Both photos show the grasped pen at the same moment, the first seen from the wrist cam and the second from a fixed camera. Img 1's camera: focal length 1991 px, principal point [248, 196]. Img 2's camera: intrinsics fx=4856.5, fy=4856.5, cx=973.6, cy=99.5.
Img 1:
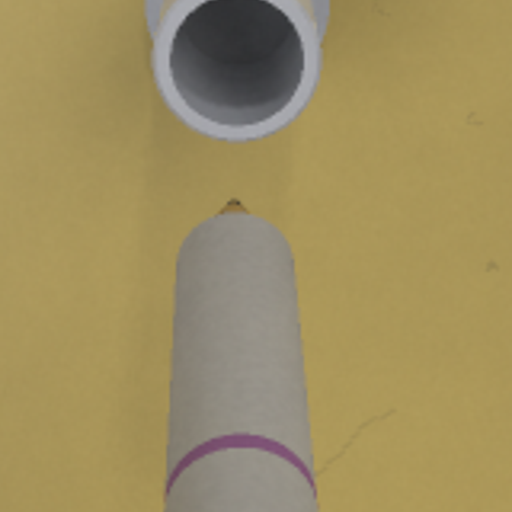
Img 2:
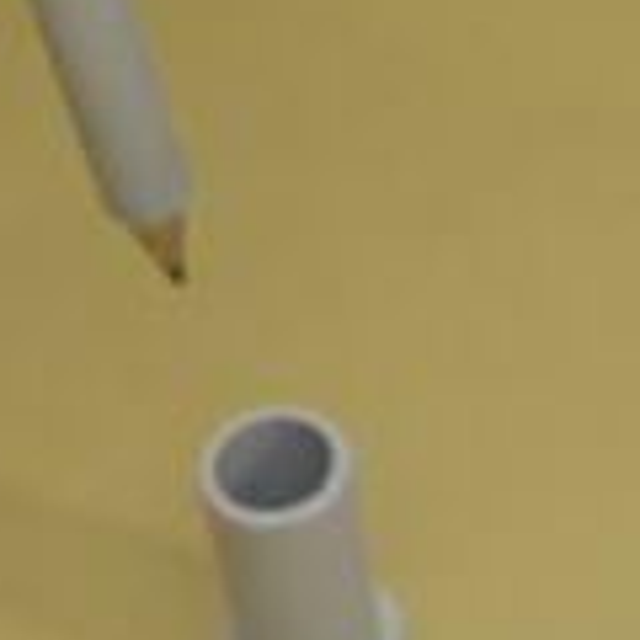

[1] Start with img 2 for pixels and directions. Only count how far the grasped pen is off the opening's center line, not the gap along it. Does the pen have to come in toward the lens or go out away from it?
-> in
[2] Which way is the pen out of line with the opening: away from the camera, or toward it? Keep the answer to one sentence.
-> It is out of line away from the camera.
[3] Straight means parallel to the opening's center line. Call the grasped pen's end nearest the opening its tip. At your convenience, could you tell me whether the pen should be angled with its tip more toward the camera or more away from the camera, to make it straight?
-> Away
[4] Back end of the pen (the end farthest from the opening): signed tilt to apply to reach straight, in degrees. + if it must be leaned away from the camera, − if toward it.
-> -2°
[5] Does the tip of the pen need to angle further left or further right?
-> Further left
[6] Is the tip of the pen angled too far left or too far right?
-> Too far right
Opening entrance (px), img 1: [237, 60]
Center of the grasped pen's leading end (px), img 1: [233, 204]
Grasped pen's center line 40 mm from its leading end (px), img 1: [239, 434]
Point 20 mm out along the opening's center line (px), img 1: [236, 107]
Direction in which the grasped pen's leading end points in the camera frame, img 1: [-0.02, -0.35, 0.94]
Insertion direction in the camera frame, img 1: [0.00, -0.26, 0.97]
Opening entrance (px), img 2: [273, 464]
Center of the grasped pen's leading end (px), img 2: [179, 282]
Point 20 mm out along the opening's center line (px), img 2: [248, 340]
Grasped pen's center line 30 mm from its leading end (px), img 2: [105, 75]
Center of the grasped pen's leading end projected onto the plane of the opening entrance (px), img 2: [215, 449]
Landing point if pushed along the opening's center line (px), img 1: [234, 129]
